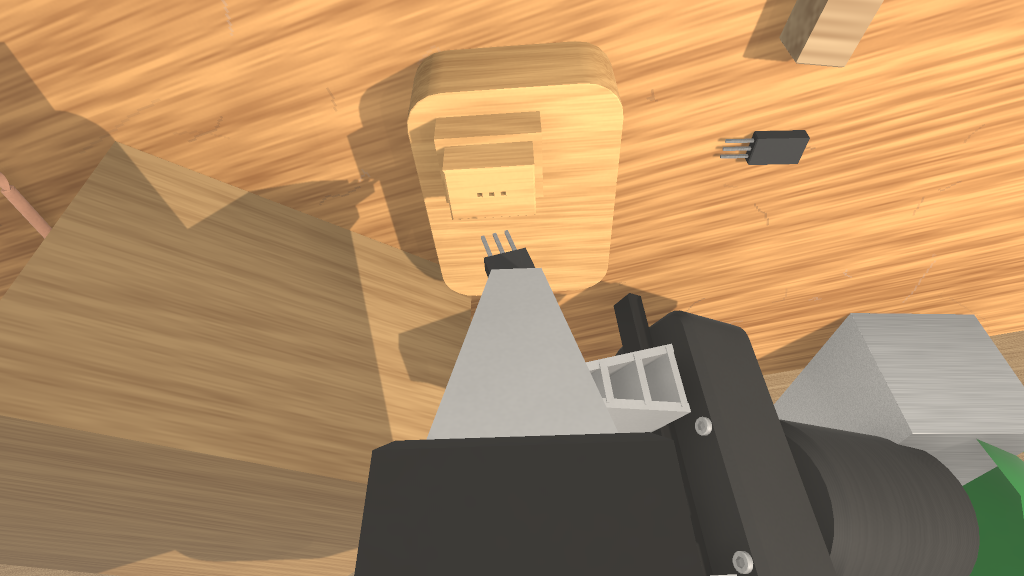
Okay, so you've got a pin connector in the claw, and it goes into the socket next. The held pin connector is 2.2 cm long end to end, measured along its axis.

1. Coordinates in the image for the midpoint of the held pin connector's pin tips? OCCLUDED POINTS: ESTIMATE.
[494, 234]

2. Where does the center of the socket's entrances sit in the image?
[491, 194]

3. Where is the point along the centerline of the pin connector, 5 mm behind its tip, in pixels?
[501, 249]

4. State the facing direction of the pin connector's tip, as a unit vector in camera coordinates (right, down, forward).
[-0.29, -0.69, 0.66]

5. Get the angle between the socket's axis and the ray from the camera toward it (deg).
41°

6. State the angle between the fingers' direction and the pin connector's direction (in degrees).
16°

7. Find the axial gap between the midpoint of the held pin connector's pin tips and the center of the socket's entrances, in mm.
9.2 mm

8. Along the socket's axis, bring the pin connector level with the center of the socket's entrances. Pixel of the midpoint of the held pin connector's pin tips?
[494, 204]

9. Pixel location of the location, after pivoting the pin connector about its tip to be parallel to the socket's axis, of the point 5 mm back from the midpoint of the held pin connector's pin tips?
[494, 251]

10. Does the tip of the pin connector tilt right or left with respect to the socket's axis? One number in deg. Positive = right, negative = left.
-16

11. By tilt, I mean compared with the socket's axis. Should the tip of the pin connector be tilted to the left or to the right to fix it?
The tip should be tilted to the right.

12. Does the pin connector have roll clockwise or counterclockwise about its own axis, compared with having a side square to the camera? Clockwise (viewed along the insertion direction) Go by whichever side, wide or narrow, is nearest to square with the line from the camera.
clockwise

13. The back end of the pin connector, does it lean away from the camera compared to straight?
No

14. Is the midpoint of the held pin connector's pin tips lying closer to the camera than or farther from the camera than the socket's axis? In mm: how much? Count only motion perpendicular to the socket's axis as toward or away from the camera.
farther, 2.8 mm

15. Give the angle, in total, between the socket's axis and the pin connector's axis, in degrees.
16°
